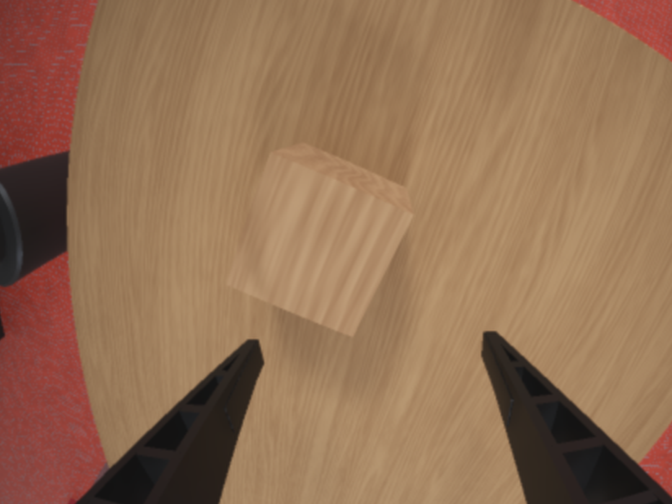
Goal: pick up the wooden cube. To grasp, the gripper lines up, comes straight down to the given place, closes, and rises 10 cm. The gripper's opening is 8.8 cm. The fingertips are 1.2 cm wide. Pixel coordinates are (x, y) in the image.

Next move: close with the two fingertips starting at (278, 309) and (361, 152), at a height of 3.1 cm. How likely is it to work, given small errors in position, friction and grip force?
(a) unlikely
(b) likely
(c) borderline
b
